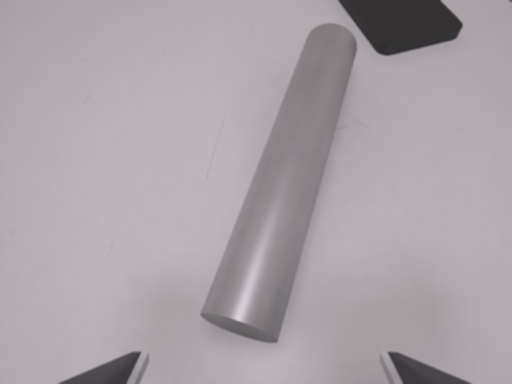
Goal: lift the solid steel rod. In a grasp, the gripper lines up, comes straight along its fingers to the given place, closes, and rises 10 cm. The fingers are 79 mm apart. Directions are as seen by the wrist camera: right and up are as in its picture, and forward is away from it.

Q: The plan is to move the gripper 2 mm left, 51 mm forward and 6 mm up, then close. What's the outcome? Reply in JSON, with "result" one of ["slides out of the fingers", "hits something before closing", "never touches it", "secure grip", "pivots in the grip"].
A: {"result": "pivots in the grip"}

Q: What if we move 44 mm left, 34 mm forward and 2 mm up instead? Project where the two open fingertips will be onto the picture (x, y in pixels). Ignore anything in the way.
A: (70, 316) and (250, 316)

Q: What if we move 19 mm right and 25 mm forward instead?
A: (213, 328) and (405, 328)
